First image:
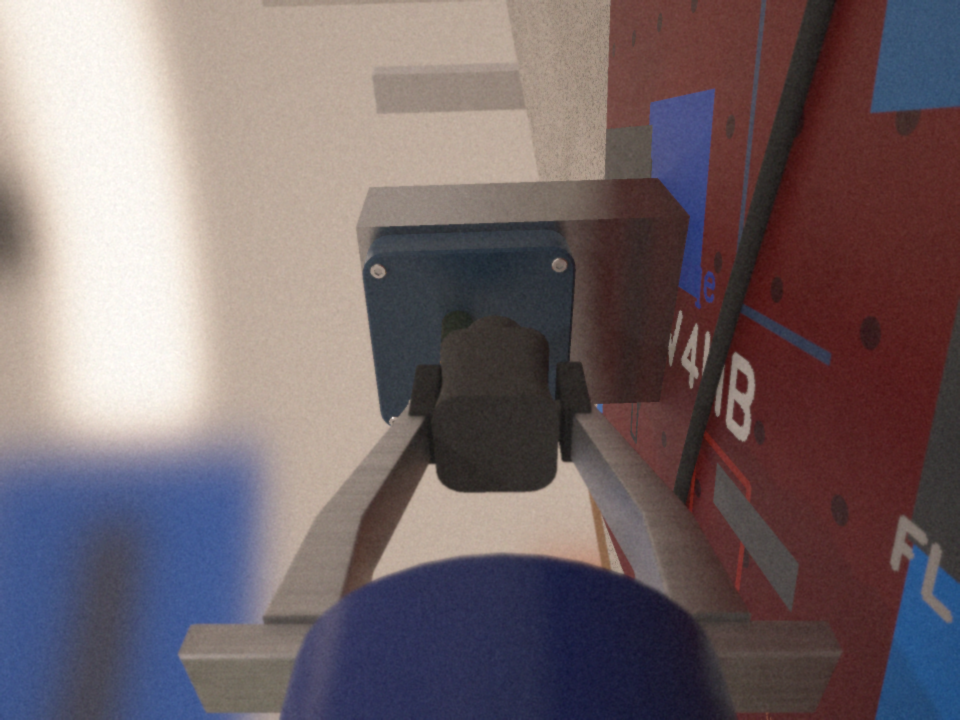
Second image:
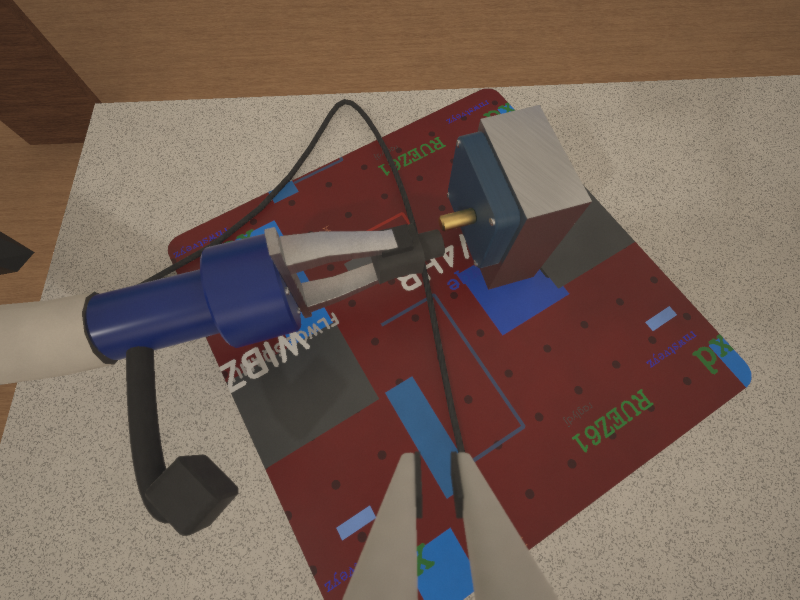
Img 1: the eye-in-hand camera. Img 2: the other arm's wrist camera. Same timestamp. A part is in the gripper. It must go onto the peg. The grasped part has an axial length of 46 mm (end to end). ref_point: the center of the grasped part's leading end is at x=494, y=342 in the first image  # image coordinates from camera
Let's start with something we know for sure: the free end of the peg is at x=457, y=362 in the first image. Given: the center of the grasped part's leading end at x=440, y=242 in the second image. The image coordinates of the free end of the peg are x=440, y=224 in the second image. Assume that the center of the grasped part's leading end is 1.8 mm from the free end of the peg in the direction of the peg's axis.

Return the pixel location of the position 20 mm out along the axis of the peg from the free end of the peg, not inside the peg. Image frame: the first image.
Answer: x=458, y=403
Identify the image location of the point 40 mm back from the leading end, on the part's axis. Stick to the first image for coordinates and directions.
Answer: x=495, y=429
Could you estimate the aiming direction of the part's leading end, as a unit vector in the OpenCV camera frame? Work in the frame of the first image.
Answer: [0.02, -0.54, 0.84]
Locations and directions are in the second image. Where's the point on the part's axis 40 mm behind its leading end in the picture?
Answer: x=382, y=257
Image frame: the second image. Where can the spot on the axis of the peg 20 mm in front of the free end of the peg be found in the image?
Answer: x=411, y=231
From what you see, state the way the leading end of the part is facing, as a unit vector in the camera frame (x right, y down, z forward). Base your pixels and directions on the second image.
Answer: [0.95, -0.26, 0.14]
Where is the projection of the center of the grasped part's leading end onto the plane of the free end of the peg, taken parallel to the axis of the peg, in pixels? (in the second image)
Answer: x=442, y=242
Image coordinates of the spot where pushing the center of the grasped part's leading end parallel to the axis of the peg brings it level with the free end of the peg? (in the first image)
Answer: x=494, y=339
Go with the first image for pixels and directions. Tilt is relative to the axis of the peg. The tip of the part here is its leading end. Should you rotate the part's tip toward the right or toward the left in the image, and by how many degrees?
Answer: Toward the left, 3°
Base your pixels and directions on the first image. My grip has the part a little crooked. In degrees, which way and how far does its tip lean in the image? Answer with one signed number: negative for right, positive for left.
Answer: -3°
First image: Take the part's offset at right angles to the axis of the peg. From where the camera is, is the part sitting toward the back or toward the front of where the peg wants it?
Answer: front
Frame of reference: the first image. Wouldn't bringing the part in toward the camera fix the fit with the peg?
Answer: No
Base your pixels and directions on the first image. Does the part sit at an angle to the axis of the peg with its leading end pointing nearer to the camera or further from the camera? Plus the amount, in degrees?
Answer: further, 1 degree
